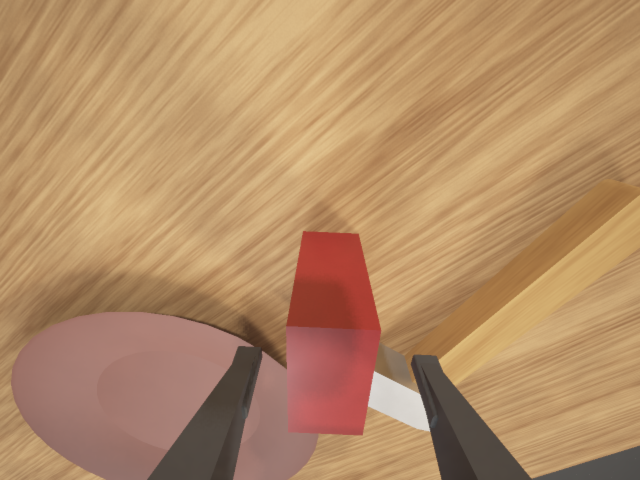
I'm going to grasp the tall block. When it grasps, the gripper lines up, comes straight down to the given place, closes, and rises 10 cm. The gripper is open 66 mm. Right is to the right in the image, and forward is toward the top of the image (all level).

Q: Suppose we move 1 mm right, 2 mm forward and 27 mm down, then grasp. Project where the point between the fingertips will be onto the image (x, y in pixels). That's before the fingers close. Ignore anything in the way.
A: (337, 310)

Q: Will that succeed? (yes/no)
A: yes

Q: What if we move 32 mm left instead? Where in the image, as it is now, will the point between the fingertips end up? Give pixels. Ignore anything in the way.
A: (265, 354)

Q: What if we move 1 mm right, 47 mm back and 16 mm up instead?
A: (337, 455)

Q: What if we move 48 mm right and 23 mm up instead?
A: (469, 408)

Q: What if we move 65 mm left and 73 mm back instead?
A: (216, 446)
